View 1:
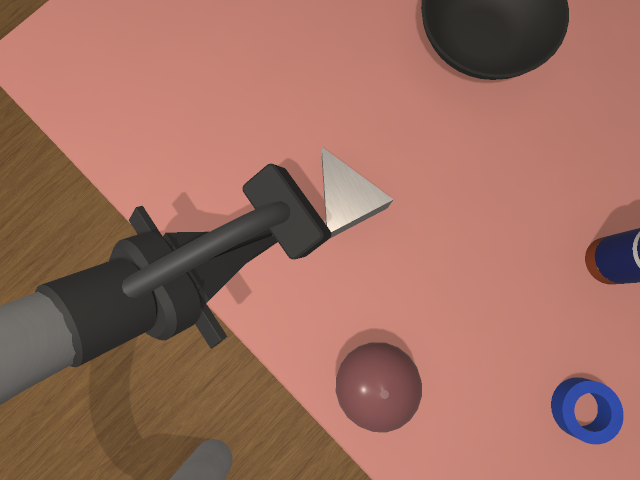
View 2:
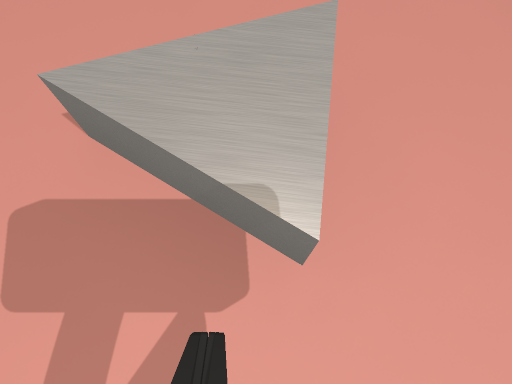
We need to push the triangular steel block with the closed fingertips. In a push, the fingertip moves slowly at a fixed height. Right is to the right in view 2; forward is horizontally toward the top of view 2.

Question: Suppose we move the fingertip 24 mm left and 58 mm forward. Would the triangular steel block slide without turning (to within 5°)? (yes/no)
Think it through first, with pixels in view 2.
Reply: The push goes from (208, 337) to (123, 102).
In view 2, it goes mostly up.
The center of mass is at (233, 128). Projected to the push's height, it's at (231, 107).
The push's line passes left of the center of mass.
Pushing up, left of the center of mass, turns it clockwise.
Answer: no

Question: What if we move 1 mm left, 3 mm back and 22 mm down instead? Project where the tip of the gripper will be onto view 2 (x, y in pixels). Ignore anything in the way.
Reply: (213, 348)
